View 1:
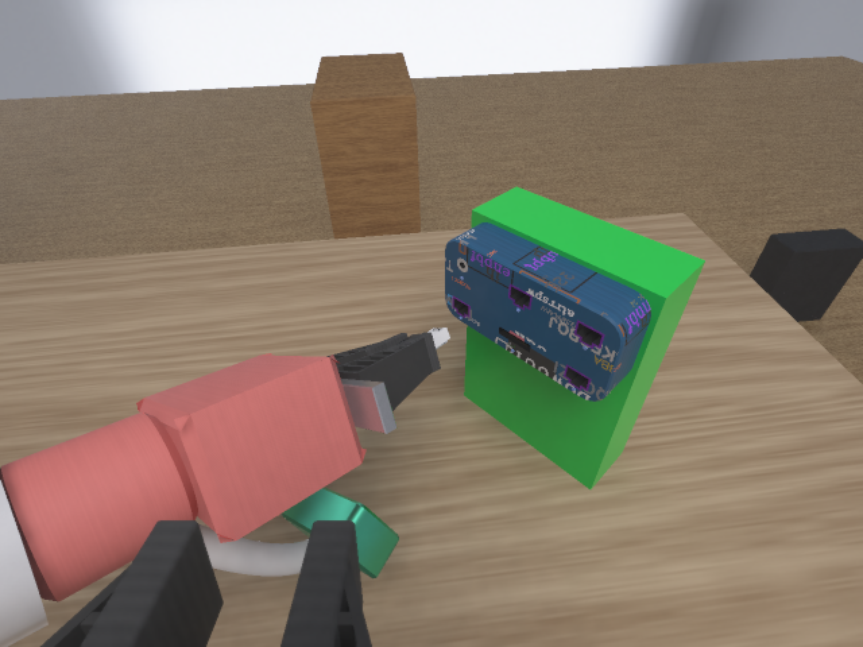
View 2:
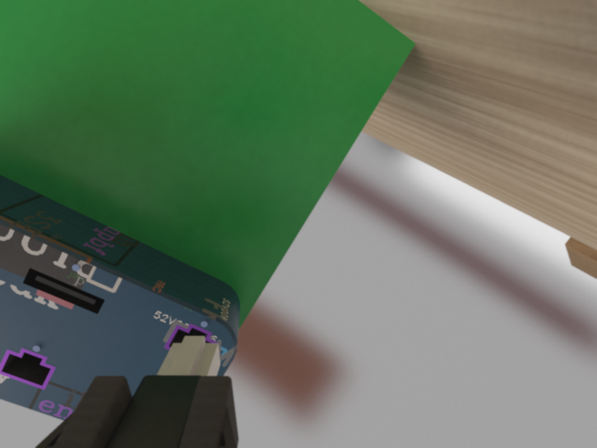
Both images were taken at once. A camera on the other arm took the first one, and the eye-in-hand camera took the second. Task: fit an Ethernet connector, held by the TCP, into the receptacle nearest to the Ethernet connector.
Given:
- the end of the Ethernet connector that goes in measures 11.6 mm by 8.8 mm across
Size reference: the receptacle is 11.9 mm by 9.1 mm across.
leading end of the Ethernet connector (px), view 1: [441, 333]
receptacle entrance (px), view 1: [461, 306]
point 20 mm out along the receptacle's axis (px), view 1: [436, 323]
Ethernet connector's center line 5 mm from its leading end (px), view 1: [436, 336]
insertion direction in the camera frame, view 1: [0.72, -0.47, 0.51]
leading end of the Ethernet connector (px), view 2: [197, 353]
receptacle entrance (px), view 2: [191, 345]
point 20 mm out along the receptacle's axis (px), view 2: [178, 392]
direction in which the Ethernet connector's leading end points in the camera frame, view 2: [0.02, -0.34, 0.94]
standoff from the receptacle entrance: 16.3 mm
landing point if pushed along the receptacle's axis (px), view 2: [205, 319]
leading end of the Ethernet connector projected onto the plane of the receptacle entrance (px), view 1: [461, 319]

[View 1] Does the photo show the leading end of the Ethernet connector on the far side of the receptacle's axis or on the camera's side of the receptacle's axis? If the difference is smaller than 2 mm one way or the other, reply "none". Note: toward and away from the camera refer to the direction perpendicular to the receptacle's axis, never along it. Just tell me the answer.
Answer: far side

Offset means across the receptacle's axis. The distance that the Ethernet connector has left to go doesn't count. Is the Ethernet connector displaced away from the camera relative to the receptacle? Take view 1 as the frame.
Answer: Yes

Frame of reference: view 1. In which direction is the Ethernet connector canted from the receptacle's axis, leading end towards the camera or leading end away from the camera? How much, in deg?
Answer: 8.0 degrees away

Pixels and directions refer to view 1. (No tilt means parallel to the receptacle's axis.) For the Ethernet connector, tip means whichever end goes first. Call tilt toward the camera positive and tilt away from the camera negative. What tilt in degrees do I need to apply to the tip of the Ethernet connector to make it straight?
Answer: +8.0°

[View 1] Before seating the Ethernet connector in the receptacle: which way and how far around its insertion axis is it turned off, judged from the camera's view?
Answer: counterclockwise 31.7°

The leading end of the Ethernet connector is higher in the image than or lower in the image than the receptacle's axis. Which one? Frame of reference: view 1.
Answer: lower
